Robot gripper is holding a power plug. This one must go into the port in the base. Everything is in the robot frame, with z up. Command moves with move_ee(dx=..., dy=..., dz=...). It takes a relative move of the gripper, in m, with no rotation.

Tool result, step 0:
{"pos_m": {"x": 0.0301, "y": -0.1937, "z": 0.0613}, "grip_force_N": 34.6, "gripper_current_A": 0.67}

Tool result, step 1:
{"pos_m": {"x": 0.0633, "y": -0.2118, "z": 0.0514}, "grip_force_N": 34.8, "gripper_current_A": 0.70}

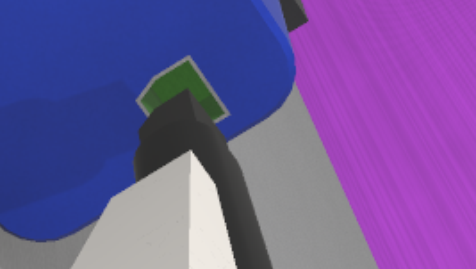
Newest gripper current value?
0.70 A
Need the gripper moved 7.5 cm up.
move_ee(dx=0.0000, dy=0.0000, dz=0.0750)
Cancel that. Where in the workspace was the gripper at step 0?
{"x": 0.0301, "y": -0.1937, "z": 0.0613}
